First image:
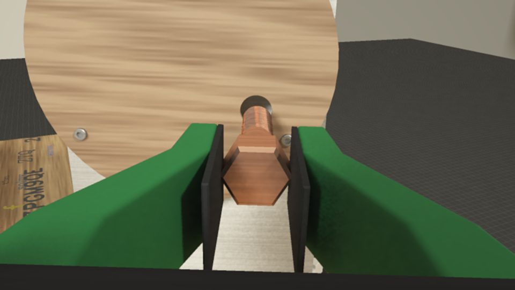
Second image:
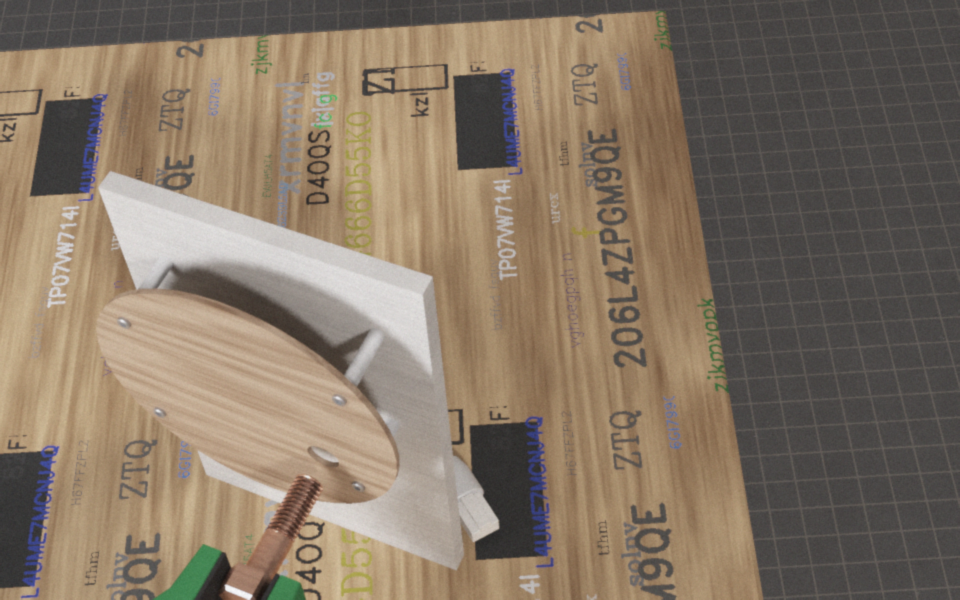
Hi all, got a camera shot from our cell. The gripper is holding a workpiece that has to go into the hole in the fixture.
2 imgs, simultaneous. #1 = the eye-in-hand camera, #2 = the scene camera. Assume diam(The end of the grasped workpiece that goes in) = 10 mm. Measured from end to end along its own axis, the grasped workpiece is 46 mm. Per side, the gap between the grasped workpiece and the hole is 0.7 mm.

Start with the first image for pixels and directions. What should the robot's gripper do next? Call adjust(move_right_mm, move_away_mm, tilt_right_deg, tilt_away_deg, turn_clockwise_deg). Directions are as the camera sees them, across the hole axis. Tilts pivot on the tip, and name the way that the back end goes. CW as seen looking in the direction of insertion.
adjust(-0.5, 0.1, 0, 1, 0)
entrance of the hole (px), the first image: (256, 110)
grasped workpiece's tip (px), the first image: (257, 119)
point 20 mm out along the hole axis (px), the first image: (255, 130)
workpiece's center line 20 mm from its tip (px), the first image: (256, 140)
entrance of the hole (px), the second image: (323, 456)
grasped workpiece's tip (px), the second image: (310, 482)
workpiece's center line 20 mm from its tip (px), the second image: (280, 534)
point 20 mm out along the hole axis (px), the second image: (294, 507)
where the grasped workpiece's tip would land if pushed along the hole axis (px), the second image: (324, 457)
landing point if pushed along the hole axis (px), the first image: (257, 110)
